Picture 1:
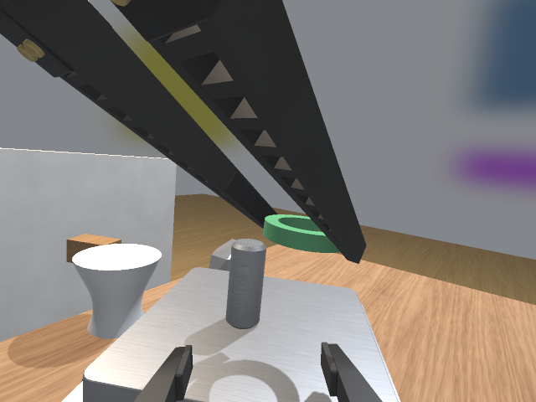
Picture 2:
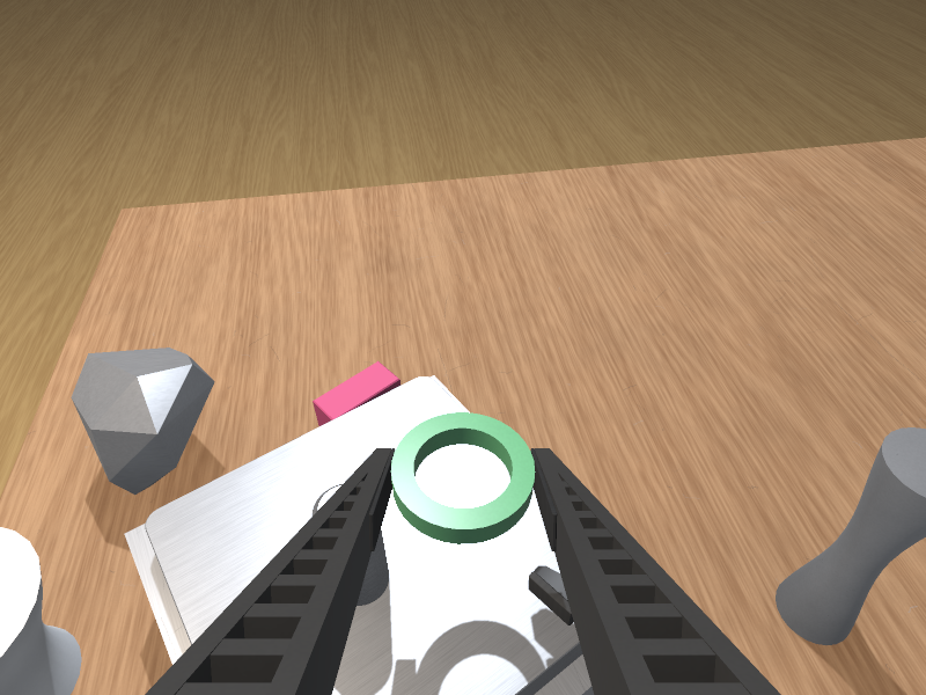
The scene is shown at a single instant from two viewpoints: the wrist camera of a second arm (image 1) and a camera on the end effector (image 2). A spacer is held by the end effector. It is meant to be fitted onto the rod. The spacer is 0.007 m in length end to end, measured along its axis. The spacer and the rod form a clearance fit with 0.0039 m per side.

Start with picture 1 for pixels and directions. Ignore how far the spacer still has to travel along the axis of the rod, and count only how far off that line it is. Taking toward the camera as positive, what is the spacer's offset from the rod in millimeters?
20.6 mm
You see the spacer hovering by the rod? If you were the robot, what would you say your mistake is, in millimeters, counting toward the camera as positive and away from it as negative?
+20.6 mm
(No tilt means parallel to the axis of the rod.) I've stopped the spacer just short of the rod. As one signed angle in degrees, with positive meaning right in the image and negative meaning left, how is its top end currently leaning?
2.0°
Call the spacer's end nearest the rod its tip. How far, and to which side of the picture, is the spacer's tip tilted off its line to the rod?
2.0° to the left
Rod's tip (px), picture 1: [249, 242]
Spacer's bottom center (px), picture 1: [305, 239]
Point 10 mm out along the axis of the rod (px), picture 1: [251, 223]
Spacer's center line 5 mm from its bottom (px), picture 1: [306, 228]
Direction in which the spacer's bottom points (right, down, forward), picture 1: [-0.13, 0.98, 0.14]
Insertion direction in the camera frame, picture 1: [-0.09, 0.99, 0.14]
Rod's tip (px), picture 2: [343, 506]
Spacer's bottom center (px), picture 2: [462, 481]
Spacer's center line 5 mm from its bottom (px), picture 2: [463, 470]
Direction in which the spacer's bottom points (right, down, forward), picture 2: [-0.02, 0.74, 0.67]
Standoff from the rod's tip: 10.2 mm
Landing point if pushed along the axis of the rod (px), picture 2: [462, 502]
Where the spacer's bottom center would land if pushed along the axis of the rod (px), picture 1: [302, 261]
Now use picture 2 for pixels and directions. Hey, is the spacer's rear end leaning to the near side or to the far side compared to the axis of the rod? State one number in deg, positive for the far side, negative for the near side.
1.3
